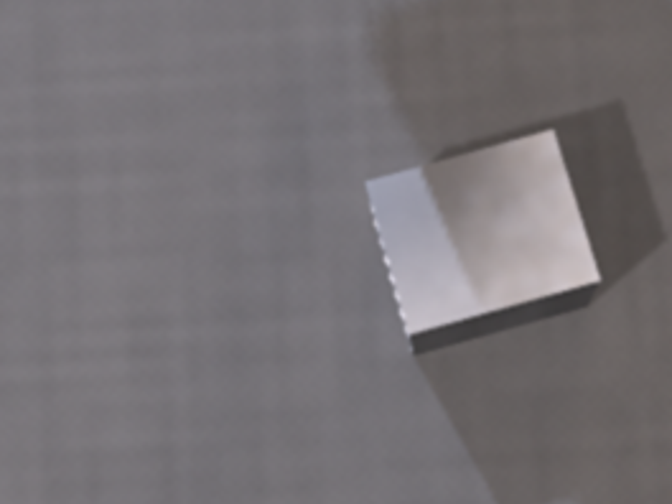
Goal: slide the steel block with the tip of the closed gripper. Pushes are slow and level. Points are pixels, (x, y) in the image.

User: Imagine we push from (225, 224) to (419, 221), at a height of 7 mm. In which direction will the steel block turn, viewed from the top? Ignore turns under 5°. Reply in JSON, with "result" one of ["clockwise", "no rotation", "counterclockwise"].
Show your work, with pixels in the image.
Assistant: In the image, it goes mostly right.
The center of mass is at (480, 246).
The push's line passes above the center of mass.
Pushing right, above the center of mass, turns it clockwise.
Answer: {"result": "clockwise"}
